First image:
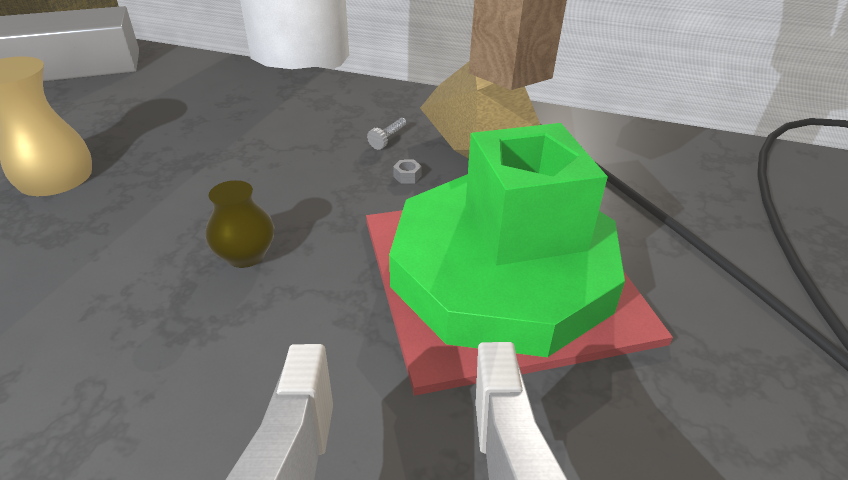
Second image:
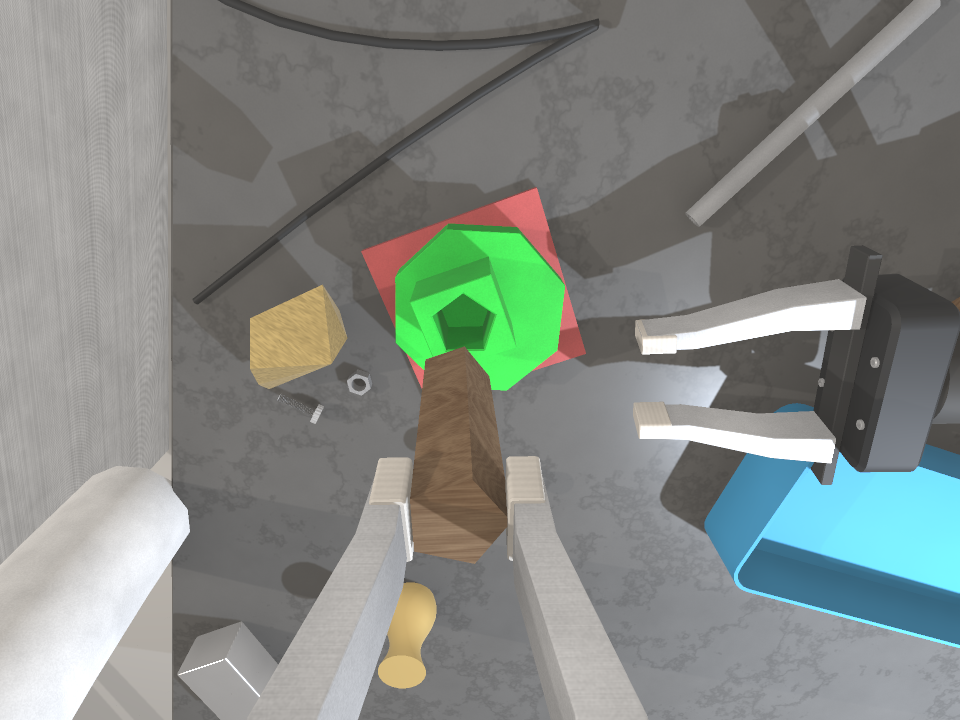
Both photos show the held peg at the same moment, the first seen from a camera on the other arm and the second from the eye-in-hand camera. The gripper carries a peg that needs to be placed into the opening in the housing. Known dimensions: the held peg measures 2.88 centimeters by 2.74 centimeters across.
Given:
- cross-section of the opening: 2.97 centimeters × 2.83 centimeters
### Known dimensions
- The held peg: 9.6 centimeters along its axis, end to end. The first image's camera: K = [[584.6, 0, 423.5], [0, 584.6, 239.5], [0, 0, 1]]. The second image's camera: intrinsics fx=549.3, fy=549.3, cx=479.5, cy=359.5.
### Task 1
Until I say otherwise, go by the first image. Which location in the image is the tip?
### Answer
(510,69)
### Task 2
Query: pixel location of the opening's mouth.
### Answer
(535,152)
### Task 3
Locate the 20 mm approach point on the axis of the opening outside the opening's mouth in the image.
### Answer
(543,104)
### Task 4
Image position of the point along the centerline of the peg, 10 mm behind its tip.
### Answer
(513,42)
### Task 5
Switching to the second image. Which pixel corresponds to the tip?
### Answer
(454,377)
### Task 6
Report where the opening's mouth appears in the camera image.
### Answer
(464,325)
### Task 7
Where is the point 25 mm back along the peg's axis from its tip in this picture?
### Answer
(455,404)
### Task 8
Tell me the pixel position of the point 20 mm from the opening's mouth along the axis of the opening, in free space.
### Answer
(463,340)
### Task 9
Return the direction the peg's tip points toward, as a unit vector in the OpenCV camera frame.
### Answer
[-0.05, -0.39, 0.92]
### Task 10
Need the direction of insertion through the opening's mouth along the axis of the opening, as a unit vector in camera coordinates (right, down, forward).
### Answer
[-0.01, -0.40, 0.91]
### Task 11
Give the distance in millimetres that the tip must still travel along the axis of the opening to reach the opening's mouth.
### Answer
30.4 mm
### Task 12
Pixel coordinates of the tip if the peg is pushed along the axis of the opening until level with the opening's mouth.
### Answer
(456,350)
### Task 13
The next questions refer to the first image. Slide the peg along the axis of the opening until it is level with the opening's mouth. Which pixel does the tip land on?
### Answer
(501,145)
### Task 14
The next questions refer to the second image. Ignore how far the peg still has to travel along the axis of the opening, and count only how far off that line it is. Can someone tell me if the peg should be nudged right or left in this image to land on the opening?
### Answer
It should be nudged right.
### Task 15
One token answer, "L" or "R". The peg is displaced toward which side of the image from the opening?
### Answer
L
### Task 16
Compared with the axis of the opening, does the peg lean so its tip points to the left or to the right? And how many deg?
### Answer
2 degrees left
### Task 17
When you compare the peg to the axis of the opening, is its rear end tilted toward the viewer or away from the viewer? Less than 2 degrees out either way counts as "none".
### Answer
none
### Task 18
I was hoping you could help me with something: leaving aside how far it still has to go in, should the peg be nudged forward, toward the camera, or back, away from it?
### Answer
forward
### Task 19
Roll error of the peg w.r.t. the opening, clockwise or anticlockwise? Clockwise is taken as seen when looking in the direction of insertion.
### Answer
Clockwise
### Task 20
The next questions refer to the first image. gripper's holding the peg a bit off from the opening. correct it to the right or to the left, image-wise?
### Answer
to the right
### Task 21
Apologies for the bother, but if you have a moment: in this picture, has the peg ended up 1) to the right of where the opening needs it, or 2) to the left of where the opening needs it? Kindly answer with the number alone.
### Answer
2
